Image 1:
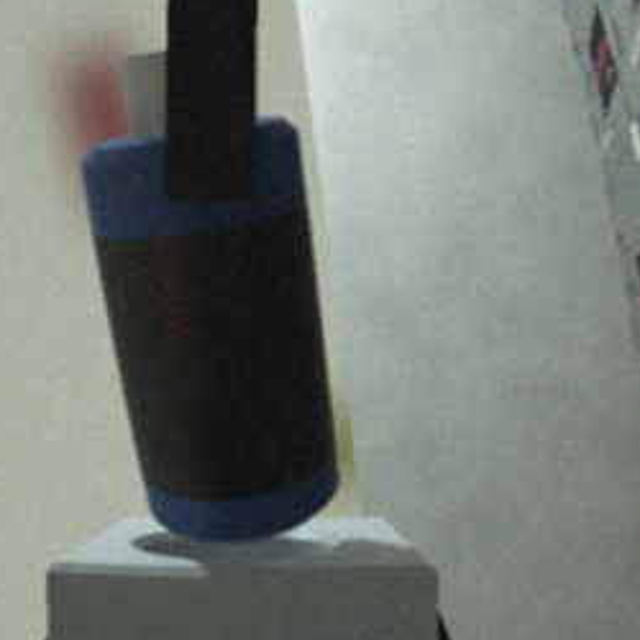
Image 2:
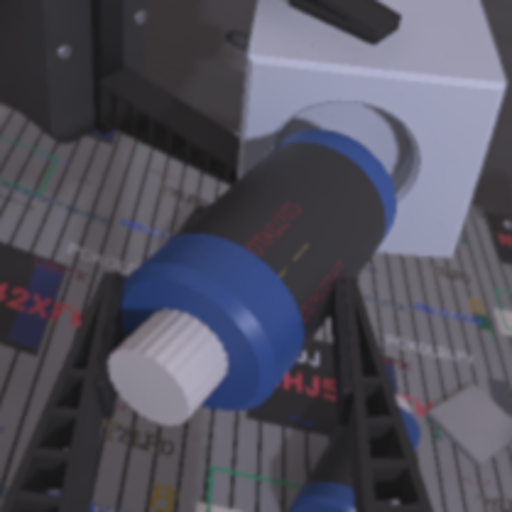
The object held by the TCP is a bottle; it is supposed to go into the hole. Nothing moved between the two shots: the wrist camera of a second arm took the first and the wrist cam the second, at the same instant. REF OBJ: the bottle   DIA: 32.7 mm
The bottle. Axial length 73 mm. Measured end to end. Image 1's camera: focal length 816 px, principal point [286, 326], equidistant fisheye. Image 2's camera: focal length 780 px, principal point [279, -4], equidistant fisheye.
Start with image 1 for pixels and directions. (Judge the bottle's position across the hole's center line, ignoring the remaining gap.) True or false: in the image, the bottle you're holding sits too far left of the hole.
False
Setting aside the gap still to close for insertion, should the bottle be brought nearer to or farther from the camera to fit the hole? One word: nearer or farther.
farther
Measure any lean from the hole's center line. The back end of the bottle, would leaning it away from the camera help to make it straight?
Yes
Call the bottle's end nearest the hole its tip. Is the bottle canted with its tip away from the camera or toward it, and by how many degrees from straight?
Tip away from the camera, 25°
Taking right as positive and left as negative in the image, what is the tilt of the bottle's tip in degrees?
8°
